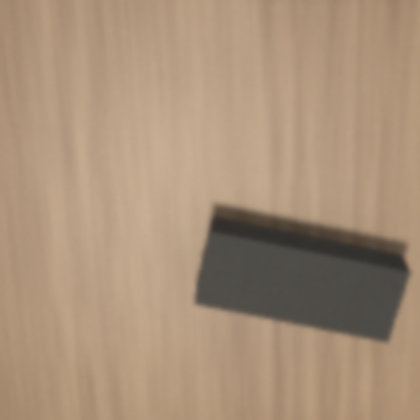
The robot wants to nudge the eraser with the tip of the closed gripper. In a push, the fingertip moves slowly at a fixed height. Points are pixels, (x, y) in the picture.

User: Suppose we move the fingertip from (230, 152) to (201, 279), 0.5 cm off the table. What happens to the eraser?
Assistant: It slides, and turns counterclockwise by about 40° (seen from above).
